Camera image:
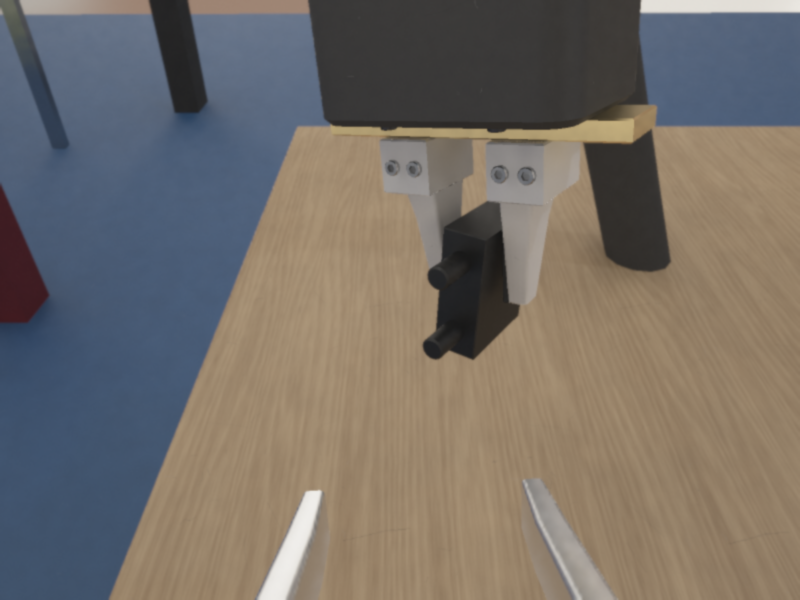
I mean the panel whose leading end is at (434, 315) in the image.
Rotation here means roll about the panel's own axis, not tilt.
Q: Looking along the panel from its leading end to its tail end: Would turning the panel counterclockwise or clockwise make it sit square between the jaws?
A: counterclockwise
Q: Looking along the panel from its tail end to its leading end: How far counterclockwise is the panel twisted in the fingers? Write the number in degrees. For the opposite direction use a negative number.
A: +8.6
